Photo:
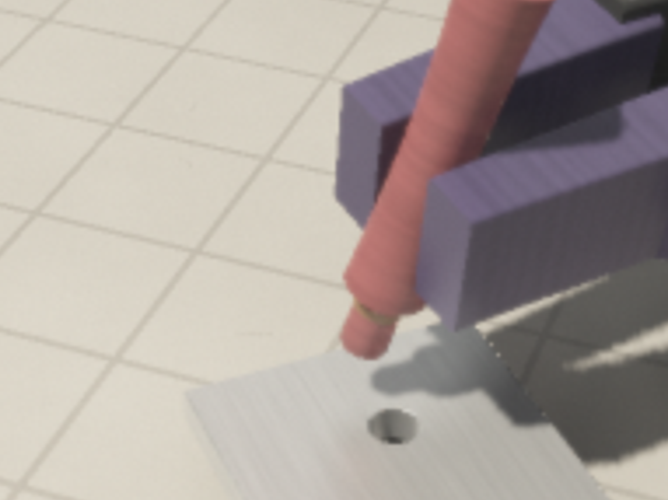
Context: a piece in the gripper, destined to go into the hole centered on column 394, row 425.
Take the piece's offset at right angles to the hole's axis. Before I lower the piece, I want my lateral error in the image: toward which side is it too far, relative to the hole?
The left.
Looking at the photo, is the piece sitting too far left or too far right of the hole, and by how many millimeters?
Too far left, 4.6 mm
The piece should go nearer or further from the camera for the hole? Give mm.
Nearer, 7.3 mm.
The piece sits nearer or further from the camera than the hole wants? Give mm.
Further, 7.3 mm.
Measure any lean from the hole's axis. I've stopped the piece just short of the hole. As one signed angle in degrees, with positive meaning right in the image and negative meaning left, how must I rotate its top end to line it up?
-16.4°
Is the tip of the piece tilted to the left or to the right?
The tip is tilted to the left.
